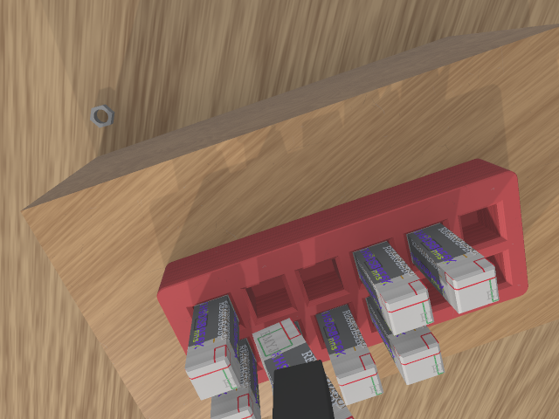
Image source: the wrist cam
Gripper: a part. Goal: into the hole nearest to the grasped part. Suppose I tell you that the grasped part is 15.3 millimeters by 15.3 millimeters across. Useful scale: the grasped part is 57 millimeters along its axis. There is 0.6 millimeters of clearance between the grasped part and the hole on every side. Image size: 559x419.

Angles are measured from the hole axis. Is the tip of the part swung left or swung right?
It's swung left.

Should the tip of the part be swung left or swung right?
It should be swung right.

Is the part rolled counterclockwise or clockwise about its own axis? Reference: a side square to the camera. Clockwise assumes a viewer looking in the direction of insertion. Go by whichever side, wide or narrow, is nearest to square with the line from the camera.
clockwise
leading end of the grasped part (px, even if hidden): (276, 340)
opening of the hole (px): (269, 300)
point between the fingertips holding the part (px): (312, 416)
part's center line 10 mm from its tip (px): (284, 356)
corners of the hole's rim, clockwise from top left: (245, 290), (281, 278), (293, 309), (257, 321)
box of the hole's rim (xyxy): [245, 278, 293, 321]
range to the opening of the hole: 18.2 cm
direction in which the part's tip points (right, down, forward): [-0.30, -0.28, 0.91]
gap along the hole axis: 27.6 mm
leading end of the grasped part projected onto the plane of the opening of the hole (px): (269, 300)
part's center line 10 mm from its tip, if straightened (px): (279, 358)
